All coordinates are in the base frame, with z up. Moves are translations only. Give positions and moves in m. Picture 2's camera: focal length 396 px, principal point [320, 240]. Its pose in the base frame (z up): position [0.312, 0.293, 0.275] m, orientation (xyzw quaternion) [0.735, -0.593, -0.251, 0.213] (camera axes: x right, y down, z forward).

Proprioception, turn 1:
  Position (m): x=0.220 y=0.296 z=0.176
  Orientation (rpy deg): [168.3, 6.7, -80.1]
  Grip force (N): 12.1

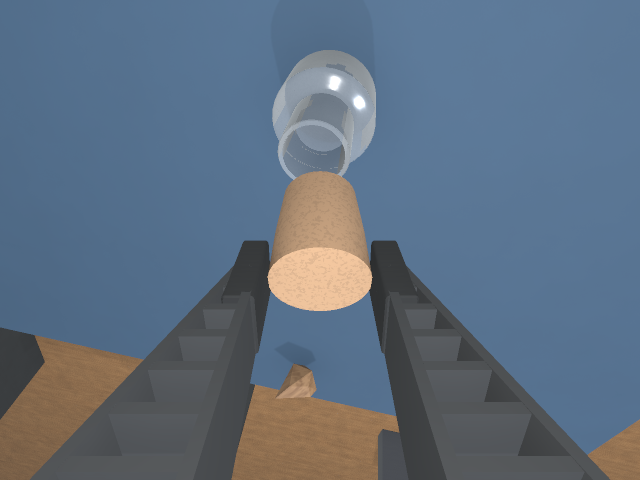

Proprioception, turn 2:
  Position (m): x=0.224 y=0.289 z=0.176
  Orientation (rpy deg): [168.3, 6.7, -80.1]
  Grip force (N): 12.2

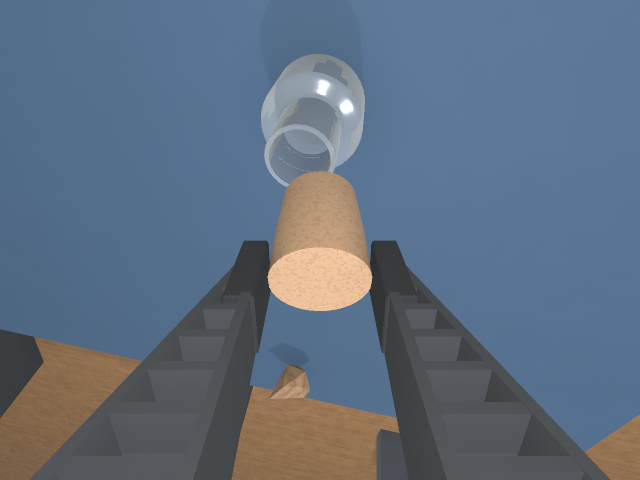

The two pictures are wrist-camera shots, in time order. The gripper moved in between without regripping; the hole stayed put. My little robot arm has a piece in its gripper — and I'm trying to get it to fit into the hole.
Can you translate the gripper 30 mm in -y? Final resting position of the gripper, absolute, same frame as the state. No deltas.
x=0.224 y=0.259 z=0.176
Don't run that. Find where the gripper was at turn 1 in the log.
x=0.220 y=0.296 z=0.176
